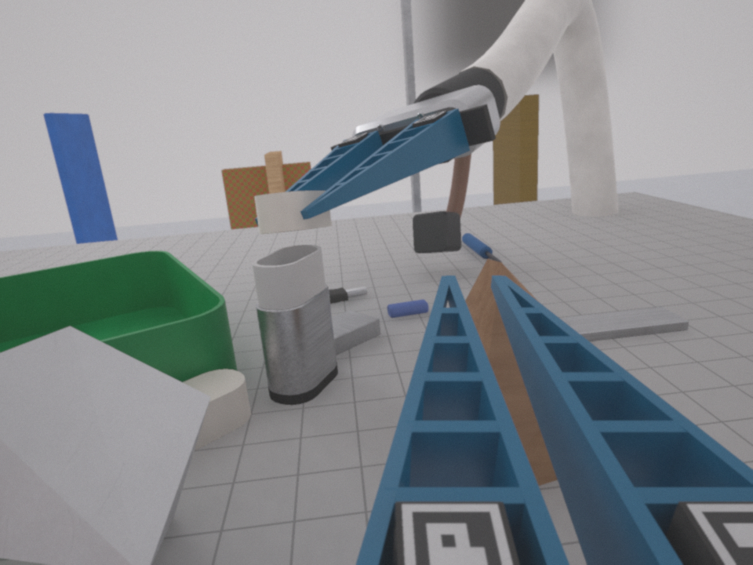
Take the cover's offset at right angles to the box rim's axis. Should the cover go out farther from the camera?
No
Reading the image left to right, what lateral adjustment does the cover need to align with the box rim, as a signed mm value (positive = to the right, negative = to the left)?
-6.2 mm
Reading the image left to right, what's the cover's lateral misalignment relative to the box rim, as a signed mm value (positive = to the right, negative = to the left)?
+6.2 mm
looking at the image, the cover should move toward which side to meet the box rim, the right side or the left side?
the left side
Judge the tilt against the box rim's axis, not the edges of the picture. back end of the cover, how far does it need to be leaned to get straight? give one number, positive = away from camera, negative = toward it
-10.0°
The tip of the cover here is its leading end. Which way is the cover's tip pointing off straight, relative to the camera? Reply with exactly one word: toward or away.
toward
